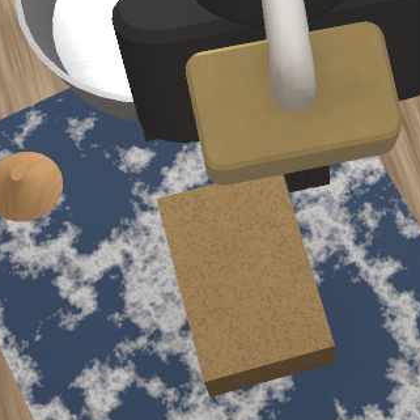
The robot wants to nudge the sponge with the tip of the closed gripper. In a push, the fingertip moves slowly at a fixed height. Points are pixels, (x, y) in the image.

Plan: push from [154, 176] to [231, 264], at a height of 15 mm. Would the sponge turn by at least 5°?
No.
